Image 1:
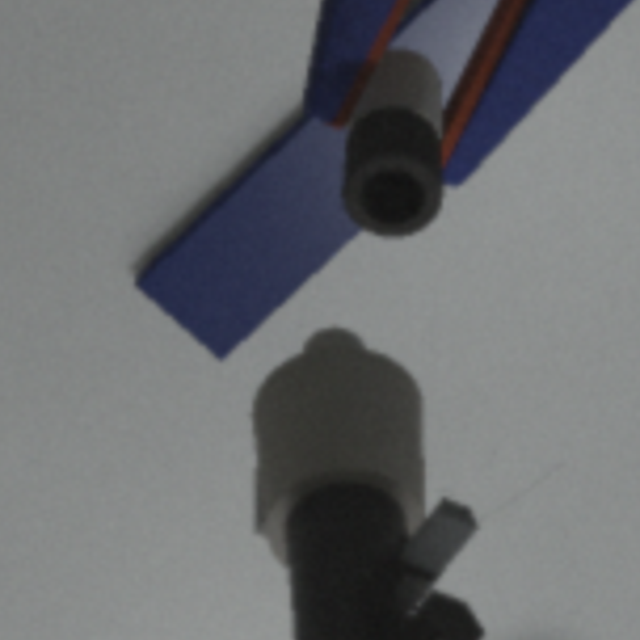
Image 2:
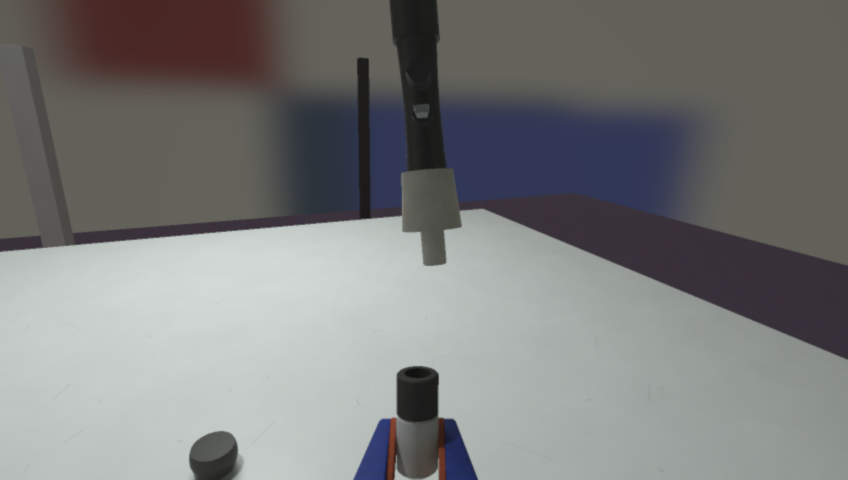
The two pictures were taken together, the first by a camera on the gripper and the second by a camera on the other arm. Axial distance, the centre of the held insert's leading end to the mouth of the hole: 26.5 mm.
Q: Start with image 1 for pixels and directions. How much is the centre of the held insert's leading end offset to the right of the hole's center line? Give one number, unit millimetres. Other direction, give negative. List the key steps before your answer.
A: Tip at [333, 351], hole at [392, 197]
Gap along the axis ≈ 26.5 mm
Pushed straight in, it lands at [345, 196]
Its miss has a component of 46.8 px to the left
Scale that way ≈ 9.85 px/mm
Offset = 46.8 / 9.85 = 4.8 mm
So: -4.8
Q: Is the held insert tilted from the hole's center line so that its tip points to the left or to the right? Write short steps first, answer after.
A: Tip at [333, 351]
30 mm back along its center line: [350, 594]
If it were straight, that would be at [315, 588]
The difference has a component of 35.4 px to the right
At about 13.25 px/mm, that's 35.4 / 13.25 = 2.7 mm
Its back end leans asin(2.7 / 30) = 5° that way, so its tip points to the left
So: left
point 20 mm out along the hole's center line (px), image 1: [388, 310]
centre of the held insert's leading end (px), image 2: [435, 263]
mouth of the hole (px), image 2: [417, 373]
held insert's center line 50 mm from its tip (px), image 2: [417, 56]
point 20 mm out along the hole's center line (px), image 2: [417, 291]
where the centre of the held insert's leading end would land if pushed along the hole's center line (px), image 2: [434, 369]
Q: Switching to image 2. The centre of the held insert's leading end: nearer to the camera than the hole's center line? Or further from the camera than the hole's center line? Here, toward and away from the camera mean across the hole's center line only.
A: further
